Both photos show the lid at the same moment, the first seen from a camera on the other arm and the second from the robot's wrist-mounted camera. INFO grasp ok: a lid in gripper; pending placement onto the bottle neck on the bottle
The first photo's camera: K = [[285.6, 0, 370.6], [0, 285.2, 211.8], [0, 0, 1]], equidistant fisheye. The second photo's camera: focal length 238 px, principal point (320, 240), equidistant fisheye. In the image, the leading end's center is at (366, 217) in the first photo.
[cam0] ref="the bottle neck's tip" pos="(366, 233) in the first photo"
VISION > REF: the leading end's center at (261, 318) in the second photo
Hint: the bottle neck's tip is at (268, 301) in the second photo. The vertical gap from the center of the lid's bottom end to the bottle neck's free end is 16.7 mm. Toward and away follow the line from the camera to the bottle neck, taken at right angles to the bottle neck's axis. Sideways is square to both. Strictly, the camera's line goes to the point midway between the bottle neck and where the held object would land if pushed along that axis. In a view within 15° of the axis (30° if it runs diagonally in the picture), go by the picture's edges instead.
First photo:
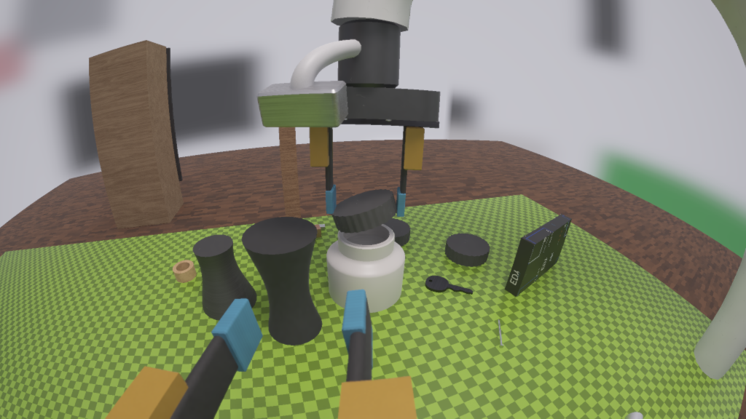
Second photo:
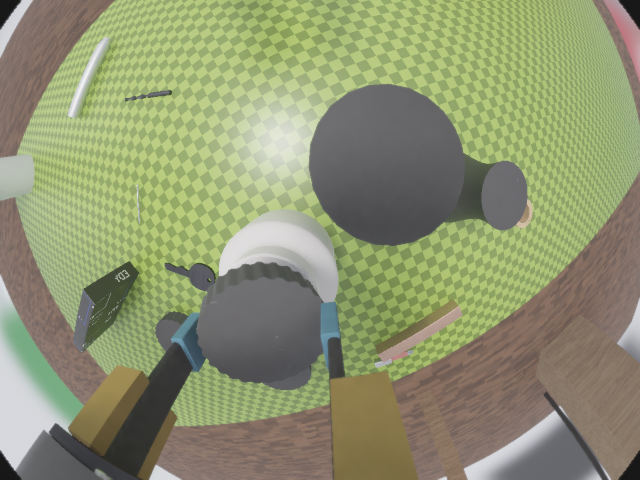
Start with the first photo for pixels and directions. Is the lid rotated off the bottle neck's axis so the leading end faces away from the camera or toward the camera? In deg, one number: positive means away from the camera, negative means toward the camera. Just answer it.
-4.2
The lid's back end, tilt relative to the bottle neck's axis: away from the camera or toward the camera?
away
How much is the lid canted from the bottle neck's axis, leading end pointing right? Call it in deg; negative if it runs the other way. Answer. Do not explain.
18.3
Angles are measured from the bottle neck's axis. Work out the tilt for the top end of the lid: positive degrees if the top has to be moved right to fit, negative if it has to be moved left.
+18.3°
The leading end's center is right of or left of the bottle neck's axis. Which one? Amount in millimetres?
right, 0.3 mm
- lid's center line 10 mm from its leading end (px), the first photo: (363, 207)
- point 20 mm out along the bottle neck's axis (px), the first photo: (366, 214)
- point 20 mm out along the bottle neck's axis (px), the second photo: (261, 322)
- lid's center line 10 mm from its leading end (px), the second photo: (264, 331)
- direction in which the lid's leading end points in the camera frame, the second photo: [-0.32, -0.27, 0.91]
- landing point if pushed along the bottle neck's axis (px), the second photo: (268, 301)
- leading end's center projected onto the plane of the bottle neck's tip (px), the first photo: (366, 233)
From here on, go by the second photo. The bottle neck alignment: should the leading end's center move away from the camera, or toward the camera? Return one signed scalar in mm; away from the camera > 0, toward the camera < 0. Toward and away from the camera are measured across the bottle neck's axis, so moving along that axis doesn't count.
0.0
